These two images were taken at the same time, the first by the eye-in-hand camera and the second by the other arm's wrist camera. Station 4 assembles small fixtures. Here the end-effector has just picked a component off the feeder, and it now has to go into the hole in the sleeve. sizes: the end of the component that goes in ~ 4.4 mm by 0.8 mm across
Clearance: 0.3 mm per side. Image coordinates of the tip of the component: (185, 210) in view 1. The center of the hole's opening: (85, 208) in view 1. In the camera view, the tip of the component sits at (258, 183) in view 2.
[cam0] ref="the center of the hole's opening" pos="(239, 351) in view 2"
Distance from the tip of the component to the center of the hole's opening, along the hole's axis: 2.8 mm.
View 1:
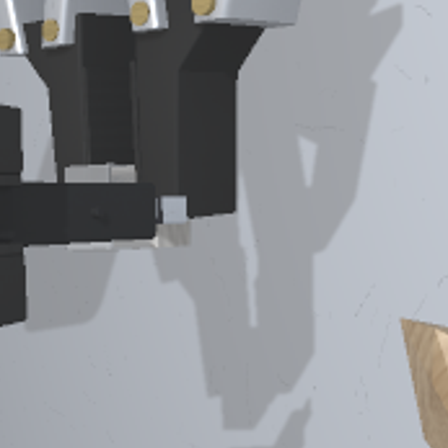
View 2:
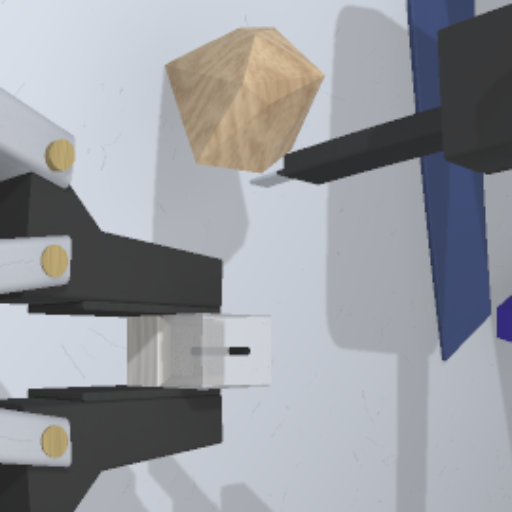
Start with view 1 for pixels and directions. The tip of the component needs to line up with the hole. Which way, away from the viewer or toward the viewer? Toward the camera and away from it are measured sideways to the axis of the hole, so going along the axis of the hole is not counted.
Away

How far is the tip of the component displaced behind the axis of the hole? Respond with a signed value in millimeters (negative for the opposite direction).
-28

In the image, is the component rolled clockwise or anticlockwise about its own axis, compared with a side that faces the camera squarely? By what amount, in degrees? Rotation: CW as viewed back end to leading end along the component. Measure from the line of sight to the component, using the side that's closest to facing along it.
Unclear from this view: somewhere between 8 degrees clockwise and 30 degrees anticlockwise. A closer look or another angle would help.

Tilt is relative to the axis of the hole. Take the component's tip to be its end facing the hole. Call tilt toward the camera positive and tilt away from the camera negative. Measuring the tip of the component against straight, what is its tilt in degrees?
-5°

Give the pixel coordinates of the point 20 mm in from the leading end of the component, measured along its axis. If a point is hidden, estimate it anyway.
(106, 212)

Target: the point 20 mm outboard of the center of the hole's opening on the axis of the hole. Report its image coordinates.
(1, 210)

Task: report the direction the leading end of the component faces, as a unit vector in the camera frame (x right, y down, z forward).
[0.35, -0.04, 0.94]

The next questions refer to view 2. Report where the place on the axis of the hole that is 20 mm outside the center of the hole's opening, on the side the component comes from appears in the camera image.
(327, 351)

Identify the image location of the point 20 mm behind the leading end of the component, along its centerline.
(348, 155)

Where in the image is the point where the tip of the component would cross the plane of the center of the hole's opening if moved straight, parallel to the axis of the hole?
(247, 185)

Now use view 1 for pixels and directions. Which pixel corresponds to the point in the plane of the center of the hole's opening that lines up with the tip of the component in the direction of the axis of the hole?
(196, 209)
